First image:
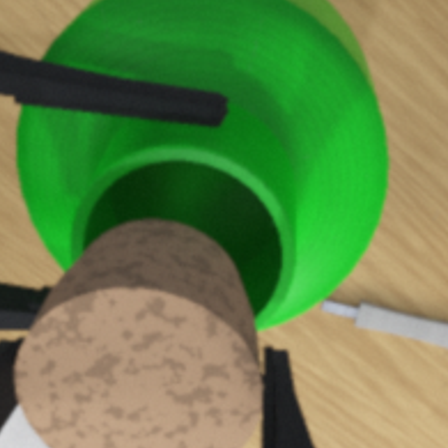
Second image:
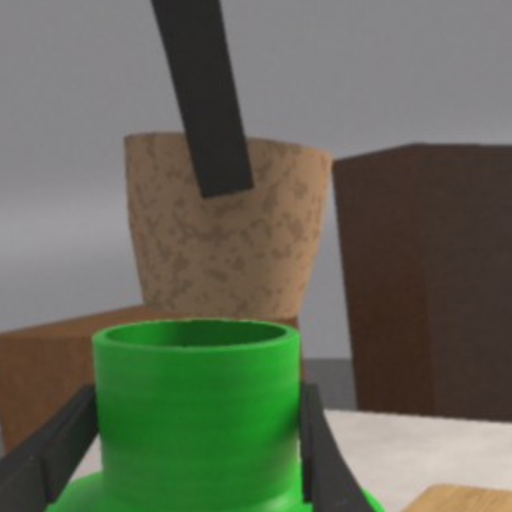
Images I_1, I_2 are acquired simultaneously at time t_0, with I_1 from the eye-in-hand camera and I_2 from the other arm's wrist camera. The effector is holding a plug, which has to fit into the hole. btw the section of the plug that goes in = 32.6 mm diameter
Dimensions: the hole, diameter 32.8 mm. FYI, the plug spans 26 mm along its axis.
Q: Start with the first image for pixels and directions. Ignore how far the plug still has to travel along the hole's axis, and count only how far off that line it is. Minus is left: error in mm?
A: -2.2 mm
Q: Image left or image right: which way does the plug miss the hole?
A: Image left
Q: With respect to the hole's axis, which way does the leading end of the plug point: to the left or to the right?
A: Left
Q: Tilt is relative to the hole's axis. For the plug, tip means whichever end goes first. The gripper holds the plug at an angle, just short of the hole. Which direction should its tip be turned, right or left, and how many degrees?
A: Right, 2.0 degrees
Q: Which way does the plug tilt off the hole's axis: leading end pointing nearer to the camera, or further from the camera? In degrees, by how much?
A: 3.8 deg nearer
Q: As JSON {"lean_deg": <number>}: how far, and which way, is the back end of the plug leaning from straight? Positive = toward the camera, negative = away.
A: {"lean_deg": -3.8}
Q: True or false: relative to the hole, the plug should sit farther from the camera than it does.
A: False
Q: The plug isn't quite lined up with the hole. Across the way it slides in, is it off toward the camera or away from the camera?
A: away
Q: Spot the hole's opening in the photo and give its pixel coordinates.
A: (182, 257)
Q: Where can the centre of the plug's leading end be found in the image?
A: (159, 294)
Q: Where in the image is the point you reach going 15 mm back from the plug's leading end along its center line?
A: (148, 347)
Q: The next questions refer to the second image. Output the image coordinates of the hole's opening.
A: (197, 331)
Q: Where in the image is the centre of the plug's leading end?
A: (221, 308)
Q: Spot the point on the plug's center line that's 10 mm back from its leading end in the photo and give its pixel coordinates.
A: (224, 250)
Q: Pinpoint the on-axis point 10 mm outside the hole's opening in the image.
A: (195, 276)
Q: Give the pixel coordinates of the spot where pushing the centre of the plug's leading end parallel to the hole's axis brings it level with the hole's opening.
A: (222, 334)
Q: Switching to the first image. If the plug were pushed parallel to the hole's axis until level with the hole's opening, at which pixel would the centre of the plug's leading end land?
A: (162, 282)
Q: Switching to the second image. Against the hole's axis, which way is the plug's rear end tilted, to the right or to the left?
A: Right
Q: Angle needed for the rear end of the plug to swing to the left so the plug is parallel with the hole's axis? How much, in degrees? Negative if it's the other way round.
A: 4.2
